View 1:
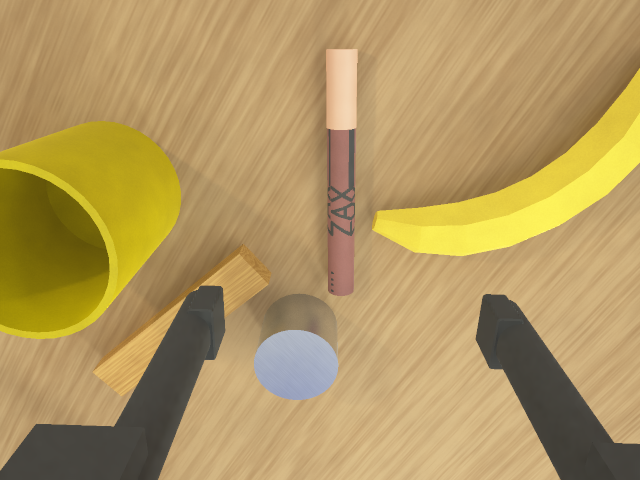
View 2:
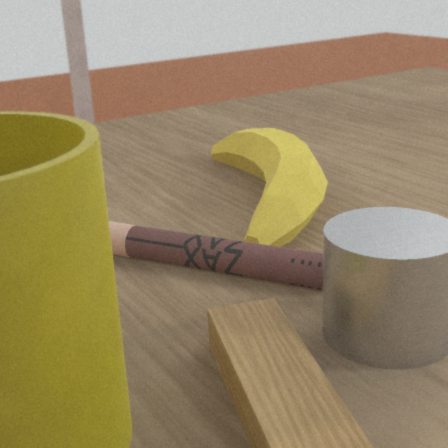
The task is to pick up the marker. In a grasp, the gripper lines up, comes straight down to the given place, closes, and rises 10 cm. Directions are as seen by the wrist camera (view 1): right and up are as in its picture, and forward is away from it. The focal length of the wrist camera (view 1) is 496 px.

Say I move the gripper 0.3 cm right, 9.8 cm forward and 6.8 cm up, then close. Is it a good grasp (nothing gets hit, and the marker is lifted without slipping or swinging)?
No.
